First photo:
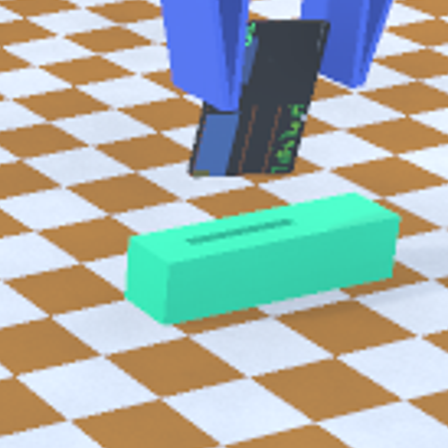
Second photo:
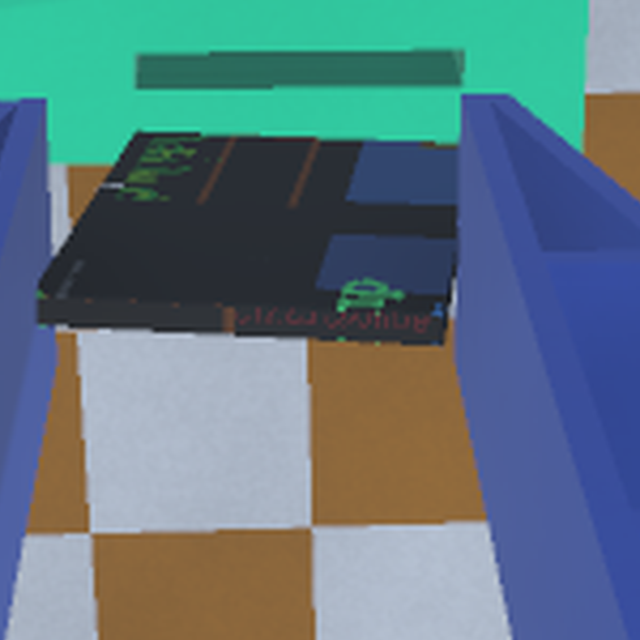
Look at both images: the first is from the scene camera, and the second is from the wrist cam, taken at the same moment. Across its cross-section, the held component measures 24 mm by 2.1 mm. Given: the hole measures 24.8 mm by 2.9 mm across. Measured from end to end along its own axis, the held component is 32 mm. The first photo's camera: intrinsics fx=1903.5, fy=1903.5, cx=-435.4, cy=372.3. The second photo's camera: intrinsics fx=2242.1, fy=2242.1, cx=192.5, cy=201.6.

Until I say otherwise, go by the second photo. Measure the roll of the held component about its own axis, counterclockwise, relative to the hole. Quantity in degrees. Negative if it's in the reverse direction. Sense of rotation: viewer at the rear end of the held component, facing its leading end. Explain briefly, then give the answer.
Across its leading end, its midline runs from (136, 144) to (473, 156)
Matched to the hole, that would run from (136, 144) to (473, 156)
So it's rolled about 0°
Answer: 0

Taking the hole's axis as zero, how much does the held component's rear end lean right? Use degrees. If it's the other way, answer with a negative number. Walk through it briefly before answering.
Leading end at (303, 150)
30 mm back along its center line: (239, 307)
If it were straight, that would be at (315, 317)
The difference has a component of 74.7 px left
At about 17.18 px/mm, that's 74.7 / 17.18 = 4.3 mm
Its rear end leans asin(4.3 / 30) = 8° that way, so its leading end points right
Answer: -8

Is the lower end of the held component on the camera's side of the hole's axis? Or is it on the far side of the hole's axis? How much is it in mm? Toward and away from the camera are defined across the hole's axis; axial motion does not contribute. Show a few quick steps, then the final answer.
The second photo: leading end at (303, 150), hole at (298, 69)
The first photo: leading end at (239, 174), hole at (241, 231)
Let g be the gap along the axis, d the offset away from the second photo's camera, and s the offset to the right in the second photo
s ≈ -0.1 mm
In the second photo it looks 5.7 mm out along the axis: 0.29 g + 0.96 d = 5.7
In the first photo it looks 11.6 mm out along the axis: 0.92 g + 0.3 d - 0.26 s = 11.6
Solving: g = 11.8 mm, d = 2.4 mm
Answer: Far side, 2.4 mm
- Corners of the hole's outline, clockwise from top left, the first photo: (184, 239), (289, 218), (297, 223), (192, 244)
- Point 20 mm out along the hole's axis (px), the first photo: (250, 140)
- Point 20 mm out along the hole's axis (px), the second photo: (305, 156)
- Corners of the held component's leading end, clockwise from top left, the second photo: (136, 130), (474, 142), (473, 170), (137, 158)
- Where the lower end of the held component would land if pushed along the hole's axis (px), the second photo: (299, 99)
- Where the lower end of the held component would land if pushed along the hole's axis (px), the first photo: (234, 227)

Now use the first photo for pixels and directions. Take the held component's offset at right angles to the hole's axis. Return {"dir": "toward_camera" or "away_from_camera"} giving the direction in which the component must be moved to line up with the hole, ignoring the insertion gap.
{"dir": "toward_camera"}

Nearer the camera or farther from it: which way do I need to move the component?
Nearer the camera.
